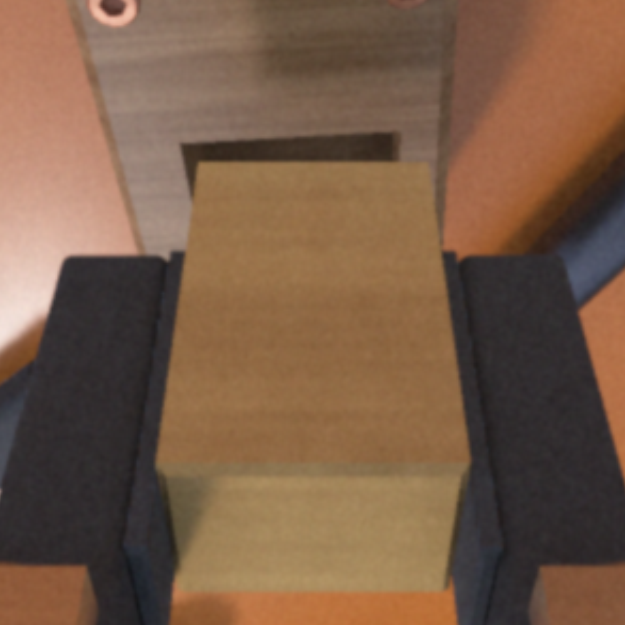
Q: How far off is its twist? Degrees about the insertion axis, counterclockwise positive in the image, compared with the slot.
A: -3.4
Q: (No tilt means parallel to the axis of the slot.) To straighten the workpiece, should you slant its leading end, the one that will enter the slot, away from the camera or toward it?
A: toward
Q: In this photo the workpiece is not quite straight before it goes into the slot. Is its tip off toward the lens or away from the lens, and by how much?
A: Away from the lens, 8.3°
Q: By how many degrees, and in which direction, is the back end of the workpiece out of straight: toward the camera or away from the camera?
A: 8.3°, toward the camera
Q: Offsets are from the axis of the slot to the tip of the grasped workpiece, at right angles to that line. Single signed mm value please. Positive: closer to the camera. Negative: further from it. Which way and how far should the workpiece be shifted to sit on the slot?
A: -6
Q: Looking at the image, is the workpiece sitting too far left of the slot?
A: No
